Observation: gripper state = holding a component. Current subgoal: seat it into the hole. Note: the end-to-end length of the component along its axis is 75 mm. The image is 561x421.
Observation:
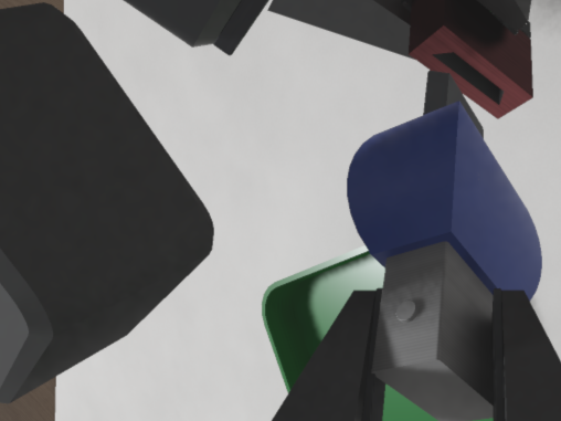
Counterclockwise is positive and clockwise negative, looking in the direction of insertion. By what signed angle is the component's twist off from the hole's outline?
-16.9°
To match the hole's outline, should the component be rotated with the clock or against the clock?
against
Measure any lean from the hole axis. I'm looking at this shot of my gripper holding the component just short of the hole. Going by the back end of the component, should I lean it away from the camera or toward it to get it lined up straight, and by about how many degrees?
Away from the camera, 8.9°
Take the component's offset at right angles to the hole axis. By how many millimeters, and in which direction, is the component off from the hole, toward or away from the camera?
3.9 mm toward the camera
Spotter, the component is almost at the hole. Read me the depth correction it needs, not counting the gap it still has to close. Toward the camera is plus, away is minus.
-3.9 mm
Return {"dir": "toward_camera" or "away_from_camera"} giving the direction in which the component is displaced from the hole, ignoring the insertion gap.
{"dir": "toward_camera"}
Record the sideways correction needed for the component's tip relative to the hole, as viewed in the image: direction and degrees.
Left, 1.6°
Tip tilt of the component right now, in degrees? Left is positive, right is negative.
-1.6°
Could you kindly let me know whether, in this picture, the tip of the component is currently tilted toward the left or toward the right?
The tip is tilted toward the right.
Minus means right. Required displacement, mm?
-3.2 mm
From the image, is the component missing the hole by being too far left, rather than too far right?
Yes
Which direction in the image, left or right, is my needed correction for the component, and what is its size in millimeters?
Right, 3.2 mm
